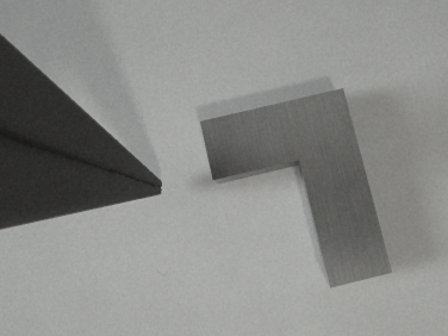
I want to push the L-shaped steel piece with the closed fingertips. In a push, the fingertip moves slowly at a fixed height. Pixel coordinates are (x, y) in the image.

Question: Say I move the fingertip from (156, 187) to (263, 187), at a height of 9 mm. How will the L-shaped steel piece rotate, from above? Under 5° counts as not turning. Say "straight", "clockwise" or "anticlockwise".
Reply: straight
